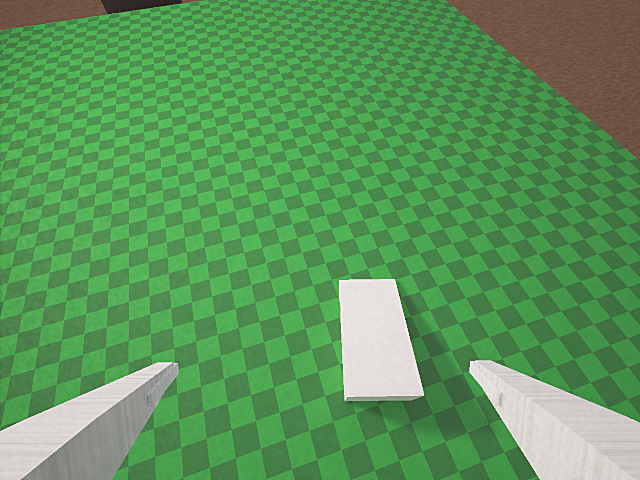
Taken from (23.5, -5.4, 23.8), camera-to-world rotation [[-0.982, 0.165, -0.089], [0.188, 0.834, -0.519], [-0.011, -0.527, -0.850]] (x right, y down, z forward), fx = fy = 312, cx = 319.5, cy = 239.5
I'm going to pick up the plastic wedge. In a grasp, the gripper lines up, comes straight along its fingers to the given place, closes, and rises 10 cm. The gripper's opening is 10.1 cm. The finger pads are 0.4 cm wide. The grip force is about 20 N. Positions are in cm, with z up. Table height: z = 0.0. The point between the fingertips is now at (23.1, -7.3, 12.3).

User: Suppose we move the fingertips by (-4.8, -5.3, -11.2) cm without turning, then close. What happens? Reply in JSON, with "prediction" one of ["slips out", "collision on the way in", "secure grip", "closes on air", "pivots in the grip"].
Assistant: {"prediction": "secure grip"}

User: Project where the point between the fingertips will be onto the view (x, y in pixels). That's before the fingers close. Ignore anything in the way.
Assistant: (372, 308)

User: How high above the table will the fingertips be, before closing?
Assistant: 1.0 cm
